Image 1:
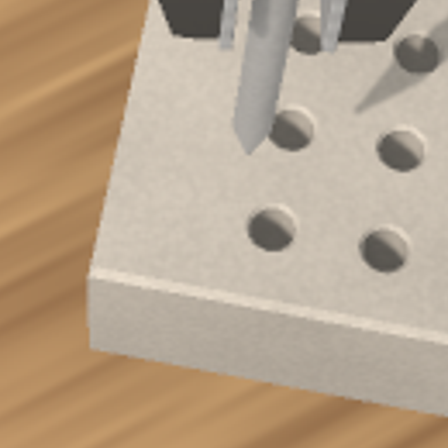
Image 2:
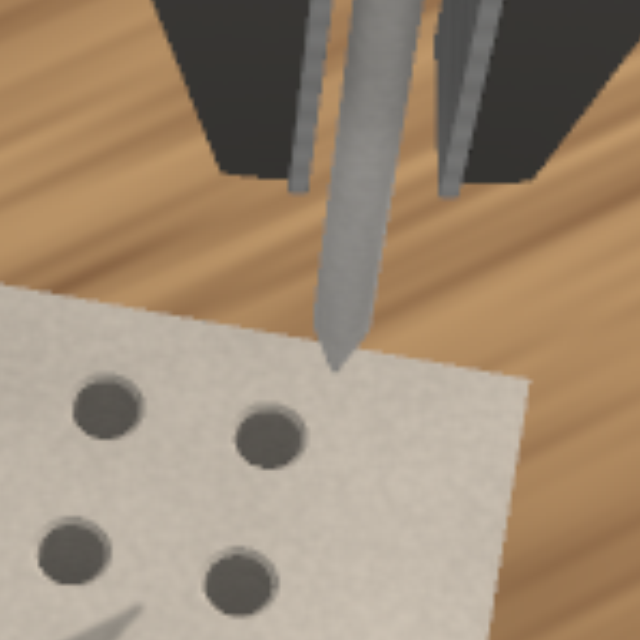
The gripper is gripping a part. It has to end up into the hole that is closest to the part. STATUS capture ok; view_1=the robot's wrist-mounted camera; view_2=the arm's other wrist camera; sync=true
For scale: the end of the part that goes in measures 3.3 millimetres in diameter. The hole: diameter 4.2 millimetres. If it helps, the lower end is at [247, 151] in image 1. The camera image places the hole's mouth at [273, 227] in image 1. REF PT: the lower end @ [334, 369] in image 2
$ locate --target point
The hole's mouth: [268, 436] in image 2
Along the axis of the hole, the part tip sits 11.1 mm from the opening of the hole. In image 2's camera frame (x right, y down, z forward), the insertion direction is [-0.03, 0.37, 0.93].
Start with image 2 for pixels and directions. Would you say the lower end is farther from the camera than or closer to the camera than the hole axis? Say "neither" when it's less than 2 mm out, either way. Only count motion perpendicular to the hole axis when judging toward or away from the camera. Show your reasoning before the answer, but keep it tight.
Image 2: lower end at [334, 369], hole at [268, 436]
Image 1: lower end at [247, 151], hole at [273, 227]
Let g be the gap along the axis, d the offset away from image 2's camera, and s the offset to the right in image 2
s ≈ 3.4 mm
In image 2 it looks 4.3 mm out along the axis: 0.49 g + 0.87 d - 0.02 s = 4.3
In image 1 it looks 5.8 mm out along the axis: 0.45 g - 0.89 d - 0.07 s = 5.8
Solving: g = 11.0 mm, d = -1.2 mm
Final answer: neither

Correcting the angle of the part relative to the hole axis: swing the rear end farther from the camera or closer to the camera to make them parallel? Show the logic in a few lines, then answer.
If it were straight, the part would be seen about 31° from end-on
It's seen about 33° from end-on
Its rear end leans 33 - 31 = 2° farther from the camera, so its lower end points closer to the camera
Final answer: closer
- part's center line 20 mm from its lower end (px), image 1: [269, 31]
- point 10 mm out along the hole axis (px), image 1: [284, 175]
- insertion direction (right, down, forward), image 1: [-0.03, 0.32, 0.95]
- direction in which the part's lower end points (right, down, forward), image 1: [-0.03, 0.29, 0.96]
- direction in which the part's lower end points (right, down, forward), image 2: [-0.03, 0.40, 0.92]
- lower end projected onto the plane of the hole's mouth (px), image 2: [320, 460]
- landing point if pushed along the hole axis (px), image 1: [237, 210]
